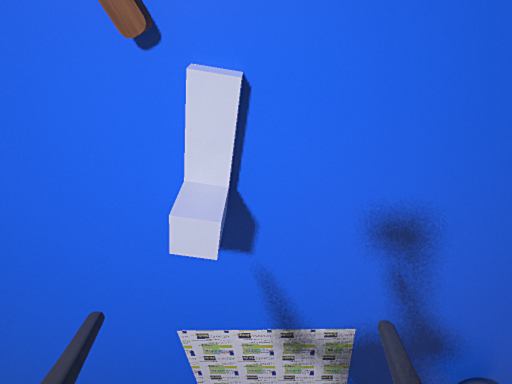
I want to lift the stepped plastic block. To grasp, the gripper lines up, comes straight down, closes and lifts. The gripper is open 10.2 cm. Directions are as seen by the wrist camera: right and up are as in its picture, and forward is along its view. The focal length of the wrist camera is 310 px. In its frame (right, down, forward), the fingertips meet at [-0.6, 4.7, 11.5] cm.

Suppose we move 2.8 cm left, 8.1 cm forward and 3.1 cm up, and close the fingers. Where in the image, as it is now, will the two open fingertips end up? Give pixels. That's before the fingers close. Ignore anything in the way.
[122, 216] and [282, 219]

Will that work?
No.
